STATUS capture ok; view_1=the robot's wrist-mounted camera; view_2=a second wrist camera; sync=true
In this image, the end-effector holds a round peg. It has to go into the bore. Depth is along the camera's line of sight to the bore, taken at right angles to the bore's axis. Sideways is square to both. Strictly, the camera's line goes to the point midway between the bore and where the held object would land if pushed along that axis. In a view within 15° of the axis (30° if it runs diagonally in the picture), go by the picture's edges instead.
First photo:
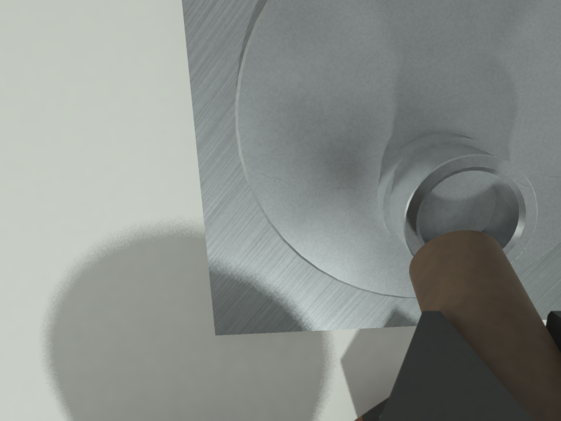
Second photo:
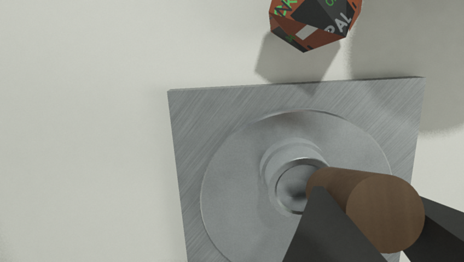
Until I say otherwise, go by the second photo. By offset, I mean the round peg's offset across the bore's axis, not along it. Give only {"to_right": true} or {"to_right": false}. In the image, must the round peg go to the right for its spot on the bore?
{"to_right": false}
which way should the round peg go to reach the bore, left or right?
left
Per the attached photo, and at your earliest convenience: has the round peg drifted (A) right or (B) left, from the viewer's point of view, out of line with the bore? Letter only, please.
A
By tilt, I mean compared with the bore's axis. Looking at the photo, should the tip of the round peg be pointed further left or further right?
It should be pointed further right.
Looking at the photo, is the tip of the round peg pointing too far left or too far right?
It's pointing too far left.
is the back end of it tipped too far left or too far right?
right
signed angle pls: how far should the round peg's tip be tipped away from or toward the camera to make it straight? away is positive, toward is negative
-18.9°
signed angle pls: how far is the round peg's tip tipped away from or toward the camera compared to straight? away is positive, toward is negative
+18.9°
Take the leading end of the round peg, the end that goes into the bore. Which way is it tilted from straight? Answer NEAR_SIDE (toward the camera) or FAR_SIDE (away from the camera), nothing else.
FAR_SIDE
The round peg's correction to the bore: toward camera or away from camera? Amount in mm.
Away from camera, 1.5 mm.
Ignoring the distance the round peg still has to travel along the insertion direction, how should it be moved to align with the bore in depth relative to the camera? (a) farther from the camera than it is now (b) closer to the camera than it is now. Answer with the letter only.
a
